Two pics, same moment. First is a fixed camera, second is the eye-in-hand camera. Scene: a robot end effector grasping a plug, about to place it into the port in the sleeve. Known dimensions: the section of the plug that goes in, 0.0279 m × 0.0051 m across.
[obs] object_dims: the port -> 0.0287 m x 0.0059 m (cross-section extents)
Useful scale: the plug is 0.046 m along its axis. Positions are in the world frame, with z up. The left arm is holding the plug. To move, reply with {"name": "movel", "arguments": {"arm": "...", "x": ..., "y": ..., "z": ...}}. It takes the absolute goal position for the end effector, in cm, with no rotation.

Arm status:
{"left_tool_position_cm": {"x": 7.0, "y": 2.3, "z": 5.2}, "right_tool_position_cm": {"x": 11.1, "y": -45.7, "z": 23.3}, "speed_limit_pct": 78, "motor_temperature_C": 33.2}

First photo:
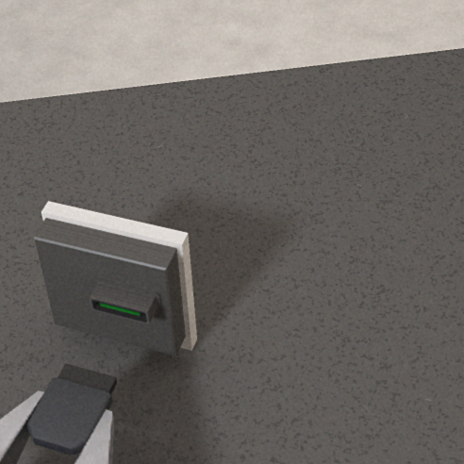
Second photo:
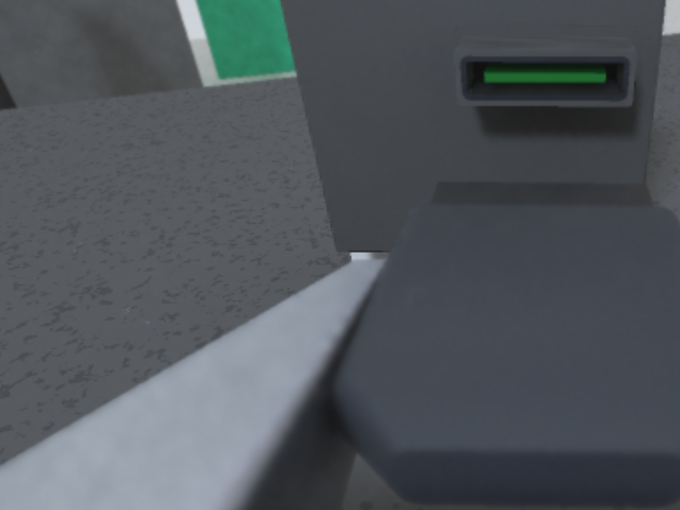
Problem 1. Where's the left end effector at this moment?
{"x": 7.0, "y": 2.3, "z": 5.2}
